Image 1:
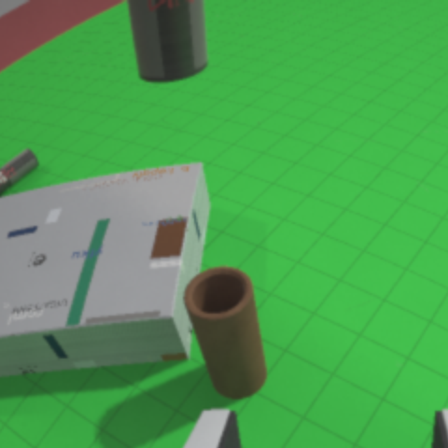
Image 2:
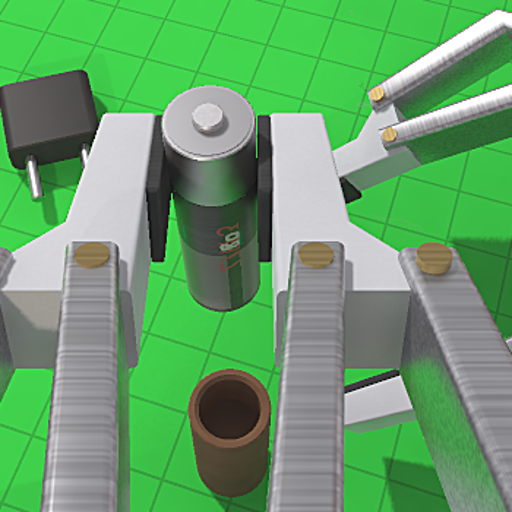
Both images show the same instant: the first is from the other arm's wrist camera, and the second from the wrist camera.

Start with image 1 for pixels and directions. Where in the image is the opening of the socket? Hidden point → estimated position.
(217, 291)
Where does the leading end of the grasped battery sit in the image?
(173, 69)
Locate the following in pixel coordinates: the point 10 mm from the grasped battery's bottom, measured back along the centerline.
(168, 27)
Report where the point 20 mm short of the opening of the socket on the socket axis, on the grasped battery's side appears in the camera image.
(206, 243)
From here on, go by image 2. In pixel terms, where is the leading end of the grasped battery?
(223, 279)
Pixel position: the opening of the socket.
(229, 407)
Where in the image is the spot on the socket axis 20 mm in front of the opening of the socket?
(228, 380)
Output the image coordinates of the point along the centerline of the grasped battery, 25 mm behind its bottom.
(217, 210)
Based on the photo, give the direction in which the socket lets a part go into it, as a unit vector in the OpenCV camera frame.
[0.00, 0.53, 0.85]
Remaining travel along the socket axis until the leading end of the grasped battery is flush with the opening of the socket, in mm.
72.6 mm
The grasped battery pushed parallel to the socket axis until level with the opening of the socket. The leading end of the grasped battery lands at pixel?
(229, 404)
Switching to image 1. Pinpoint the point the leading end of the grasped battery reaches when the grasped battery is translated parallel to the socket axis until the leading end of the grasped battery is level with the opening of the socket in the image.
(220, 291)
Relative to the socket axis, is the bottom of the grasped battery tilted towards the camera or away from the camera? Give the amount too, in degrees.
0°
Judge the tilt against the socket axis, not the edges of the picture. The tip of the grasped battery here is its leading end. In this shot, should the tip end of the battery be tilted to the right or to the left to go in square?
It should be tilted to the right.
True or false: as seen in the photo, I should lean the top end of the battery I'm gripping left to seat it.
True
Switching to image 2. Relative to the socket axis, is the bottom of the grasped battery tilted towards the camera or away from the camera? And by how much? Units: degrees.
2° towards
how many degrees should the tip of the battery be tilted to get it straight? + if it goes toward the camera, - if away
-2°
